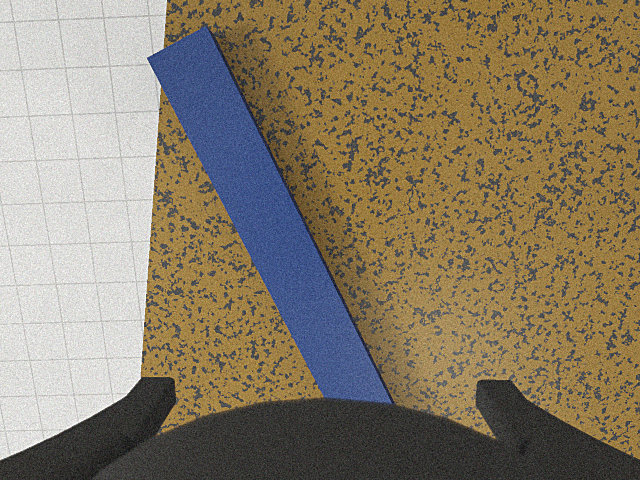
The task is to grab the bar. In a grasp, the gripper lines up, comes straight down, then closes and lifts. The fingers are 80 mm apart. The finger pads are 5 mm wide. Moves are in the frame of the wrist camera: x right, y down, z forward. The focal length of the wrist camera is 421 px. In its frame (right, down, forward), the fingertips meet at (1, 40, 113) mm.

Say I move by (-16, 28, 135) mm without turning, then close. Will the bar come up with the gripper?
No

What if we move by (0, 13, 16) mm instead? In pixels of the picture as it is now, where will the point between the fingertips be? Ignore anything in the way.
(324, 414)

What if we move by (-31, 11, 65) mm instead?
(248, 361)

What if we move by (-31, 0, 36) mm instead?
(236, 354)

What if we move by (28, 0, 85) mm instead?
(381, 326)

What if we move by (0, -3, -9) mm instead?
(325, 393)

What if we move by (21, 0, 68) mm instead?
(371, 333)
